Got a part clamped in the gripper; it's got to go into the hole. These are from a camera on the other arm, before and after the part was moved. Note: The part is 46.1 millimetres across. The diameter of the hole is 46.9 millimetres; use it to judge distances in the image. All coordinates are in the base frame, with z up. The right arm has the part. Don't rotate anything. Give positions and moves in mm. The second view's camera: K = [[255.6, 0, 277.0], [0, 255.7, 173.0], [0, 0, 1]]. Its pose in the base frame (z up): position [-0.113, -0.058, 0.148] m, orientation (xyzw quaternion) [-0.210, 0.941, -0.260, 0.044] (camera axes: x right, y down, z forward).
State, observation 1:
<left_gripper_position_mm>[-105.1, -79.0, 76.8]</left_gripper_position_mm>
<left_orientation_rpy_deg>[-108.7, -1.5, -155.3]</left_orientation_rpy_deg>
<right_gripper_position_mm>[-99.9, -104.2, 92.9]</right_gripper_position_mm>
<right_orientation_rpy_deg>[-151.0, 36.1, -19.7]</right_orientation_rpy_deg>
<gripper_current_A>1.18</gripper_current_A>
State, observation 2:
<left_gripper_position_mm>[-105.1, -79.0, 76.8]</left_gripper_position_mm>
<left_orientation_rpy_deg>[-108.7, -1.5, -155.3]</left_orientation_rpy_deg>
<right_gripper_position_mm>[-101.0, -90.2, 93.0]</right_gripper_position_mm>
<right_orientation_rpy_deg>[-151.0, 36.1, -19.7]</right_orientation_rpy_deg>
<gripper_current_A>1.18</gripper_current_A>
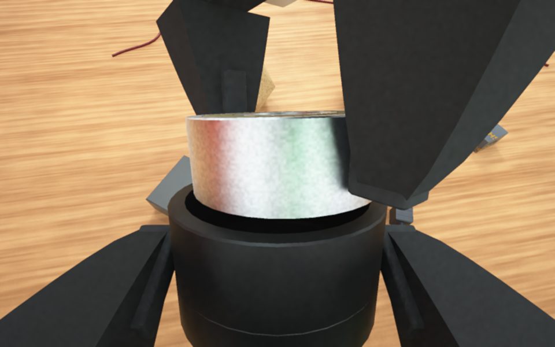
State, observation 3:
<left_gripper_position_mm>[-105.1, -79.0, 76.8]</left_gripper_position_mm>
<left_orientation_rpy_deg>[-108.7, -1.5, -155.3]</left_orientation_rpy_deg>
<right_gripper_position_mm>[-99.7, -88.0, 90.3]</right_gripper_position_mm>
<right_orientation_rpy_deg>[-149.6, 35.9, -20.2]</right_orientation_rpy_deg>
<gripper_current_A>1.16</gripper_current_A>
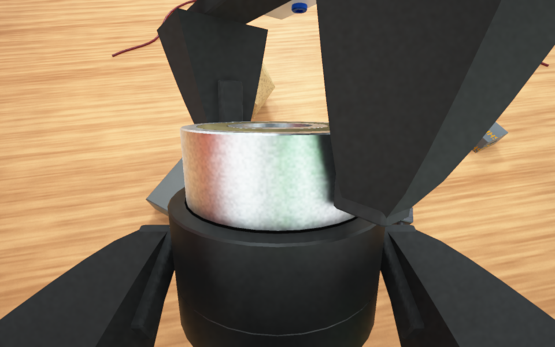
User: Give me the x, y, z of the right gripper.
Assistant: [-99.7, -88.0, 90.3]
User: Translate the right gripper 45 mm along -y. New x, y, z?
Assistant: [-99.7, -133.0, 90.3]
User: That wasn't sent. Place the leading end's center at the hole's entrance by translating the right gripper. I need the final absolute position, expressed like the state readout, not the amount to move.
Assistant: [-99.7, -87.8, 90.1]
